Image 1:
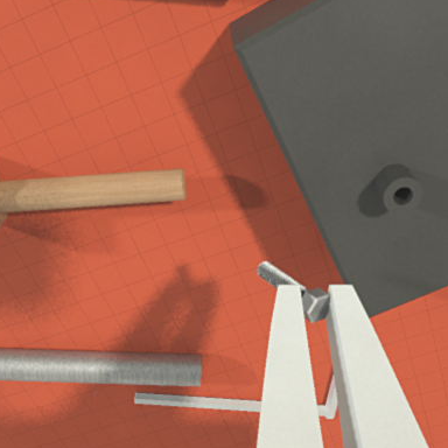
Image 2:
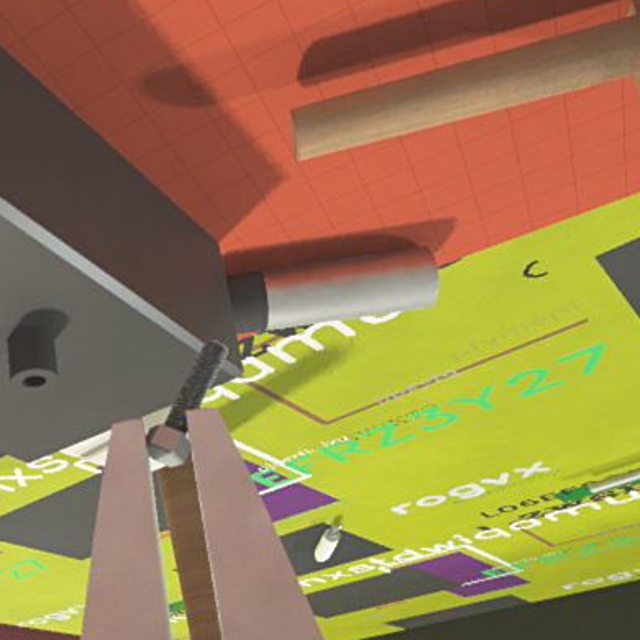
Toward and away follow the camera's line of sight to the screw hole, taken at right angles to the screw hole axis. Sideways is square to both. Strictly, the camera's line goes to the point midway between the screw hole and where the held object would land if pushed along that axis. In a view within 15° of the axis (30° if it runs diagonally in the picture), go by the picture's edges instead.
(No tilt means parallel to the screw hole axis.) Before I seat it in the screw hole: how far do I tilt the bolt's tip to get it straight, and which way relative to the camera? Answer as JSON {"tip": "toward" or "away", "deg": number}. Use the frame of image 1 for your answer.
{"tip": "away", "deg": 16}
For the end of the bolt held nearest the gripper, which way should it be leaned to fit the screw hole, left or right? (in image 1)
left
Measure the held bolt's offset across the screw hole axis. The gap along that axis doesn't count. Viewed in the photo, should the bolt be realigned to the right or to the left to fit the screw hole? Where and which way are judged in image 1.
Right
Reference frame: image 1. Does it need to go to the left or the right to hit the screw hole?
right
